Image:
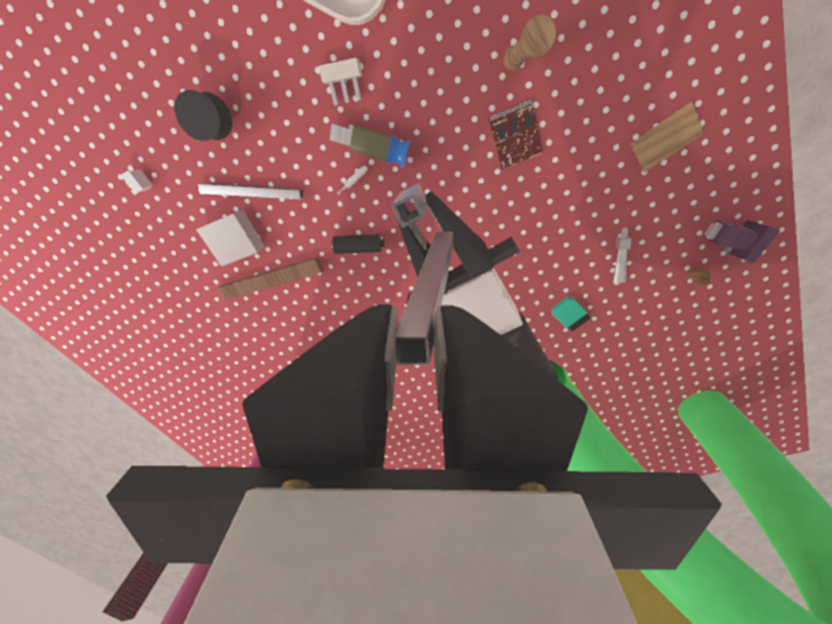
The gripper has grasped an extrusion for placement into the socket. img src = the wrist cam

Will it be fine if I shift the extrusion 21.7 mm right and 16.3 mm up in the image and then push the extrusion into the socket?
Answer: No. That move goes the wrong way. Swing the extrusion's back end 4.4° right, pivoting on its leading end. Twist it 19.7° counterclockwise, as seen from its back end. Move the extrusion 21.7 mm left and 16.3 mm up in the image. Then guide it straight in.
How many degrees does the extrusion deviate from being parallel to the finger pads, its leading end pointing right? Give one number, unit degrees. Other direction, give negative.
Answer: 8.5
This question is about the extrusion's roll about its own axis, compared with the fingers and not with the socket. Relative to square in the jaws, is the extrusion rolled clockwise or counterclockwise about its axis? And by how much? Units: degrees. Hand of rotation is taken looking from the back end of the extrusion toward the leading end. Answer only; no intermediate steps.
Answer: 6.0° counterclockwise
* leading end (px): [444, 240]
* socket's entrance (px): [407, 211]
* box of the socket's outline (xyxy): [395, 198, 419, 223]
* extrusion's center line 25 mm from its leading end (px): [440, 253]
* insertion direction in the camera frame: [0.08, -0.47, 0.88]
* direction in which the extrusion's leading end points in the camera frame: [0.16, -0.46, 0.87]
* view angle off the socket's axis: 12.8°
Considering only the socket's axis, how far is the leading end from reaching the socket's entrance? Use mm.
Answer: Can't tell exactly when looking along the axis: about 0 to 11 mm. A side view would settle it.
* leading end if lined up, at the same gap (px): [407, 211]
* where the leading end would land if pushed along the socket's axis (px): [444, 240]
